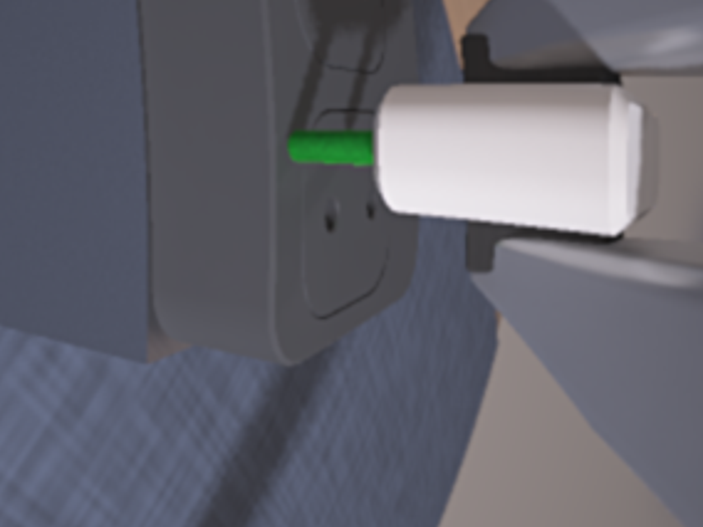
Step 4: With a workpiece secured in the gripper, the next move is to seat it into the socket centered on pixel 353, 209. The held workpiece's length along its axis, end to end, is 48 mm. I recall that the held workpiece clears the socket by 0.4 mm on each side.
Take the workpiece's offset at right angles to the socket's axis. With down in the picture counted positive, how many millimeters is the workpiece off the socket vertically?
-9.7 mm

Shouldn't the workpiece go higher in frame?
No

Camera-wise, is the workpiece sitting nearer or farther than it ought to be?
nearer

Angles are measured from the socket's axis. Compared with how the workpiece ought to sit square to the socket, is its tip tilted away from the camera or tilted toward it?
Away from the camera

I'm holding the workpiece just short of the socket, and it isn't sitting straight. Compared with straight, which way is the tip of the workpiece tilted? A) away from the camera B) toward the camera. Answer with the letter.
A

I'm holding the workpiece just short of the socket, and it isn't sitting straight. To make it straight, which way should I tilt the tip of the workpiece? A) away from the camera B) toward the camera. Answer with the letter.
B
